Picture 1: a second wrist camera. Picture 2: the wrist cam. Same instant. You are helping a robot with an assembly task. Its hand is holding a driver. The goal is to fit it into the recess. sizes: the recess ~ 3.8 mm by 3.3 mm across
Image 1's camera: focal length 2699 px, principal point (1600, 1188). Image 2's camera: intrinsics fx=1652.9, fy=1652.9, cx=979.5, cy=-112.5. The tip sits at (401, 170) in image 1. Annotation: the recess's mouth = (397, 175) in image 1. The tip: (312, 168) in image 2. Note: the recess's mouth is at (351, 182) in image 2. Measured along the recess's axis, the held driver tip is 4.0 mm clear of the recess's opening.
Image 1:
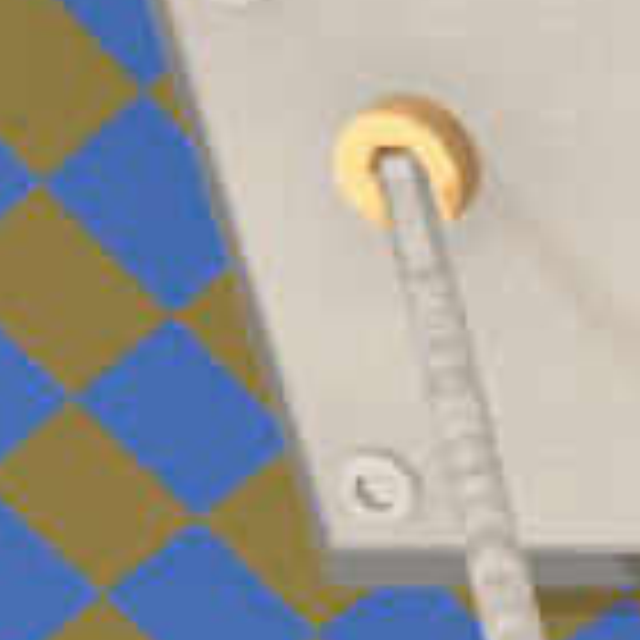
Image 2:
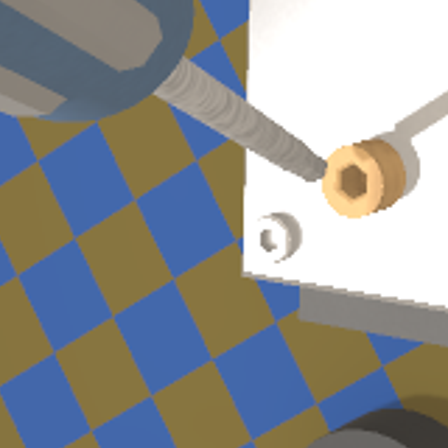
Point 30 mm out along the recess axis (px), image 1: (195, 348)
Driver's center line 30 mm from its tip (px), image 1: (491, 544)
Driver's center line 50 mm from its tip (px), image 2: (193, 91)
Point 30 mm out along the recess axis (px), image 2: (122, 260)
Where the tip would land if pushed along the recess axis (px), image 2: (339, 160)
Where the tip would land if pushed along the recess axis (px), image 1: (424, 150)
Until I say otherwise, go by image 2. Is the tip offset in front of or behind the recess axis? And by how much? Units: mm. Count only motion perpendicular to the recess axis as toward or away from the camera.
Behind, 0.6 mm
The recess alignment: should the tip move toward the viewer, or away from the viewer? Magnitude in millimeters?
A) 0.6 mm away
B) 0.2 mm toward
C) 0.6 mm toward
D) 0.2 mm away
C
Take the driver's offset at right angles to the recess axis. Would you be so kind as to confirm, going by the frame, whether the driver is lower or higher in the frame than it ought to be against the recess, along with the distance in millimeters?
Higher, 2.6 mm
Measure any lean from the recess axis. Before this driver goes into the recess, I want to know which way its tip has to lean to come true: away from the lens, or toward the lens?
Toward the lens
